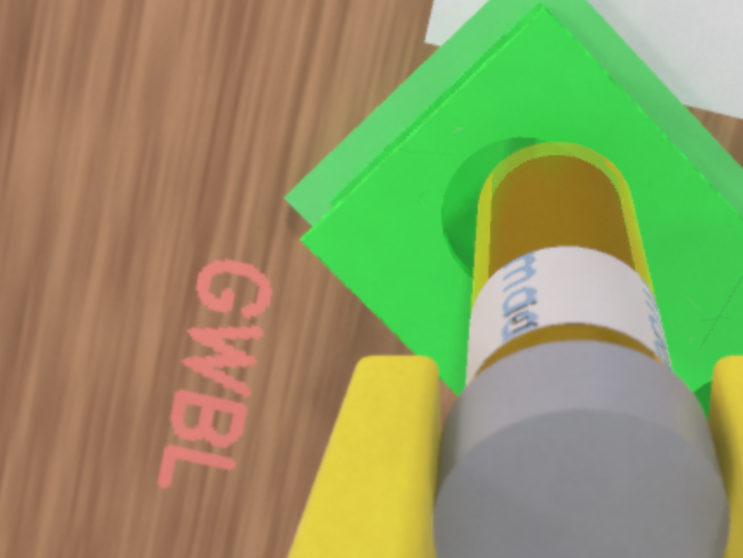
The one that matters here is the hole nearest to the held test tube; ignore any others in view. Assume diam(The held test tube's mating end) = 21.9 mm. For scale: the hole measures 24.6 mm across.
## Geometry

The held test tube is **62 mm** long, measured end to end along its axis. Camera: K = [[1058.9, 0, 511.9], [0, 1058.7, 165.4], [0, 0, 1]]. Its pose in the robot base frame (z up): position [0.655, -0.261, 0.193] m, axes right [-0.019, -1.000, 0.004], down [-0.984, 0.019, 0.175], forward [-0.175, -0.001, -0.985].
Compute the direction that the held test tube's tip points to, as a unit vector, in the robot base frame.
[0.25, -0.01, -0.97]
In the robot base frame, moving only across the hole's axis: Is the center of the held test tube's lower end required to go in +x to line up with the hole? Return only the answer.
no
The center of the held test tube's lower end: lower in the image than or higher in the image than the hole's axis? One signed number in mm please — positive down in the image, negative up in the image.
-3.3
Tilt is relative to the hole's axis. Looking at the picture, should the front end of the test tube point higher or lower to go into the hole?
lower
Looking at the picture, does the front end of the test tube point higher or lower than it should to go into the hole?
higher
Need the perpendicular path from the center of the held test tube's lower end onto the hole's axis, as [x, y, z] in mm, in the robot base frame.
[-3.2, 4.6, 0.0]
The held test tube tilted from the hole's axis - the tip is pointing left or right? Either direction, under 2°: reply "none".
none
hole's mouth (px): x=522, y=217
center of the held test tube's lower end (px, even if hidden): x=555, y=209
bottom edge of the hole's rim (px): x=522, y=295
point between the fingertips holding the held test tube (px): x=573, y=447
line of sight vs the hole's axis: 13°
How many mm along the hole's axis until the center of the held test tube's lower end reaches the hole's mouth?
Can't tell exactly when looking along the axis: about 0 to 12 mm. A look from the side would help.
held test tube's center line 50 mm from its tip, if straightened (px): x=578, y=323
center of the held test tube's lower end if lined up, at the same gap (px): x=523, y=232
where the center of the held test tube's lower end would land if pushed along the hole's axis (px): x=552, y=195
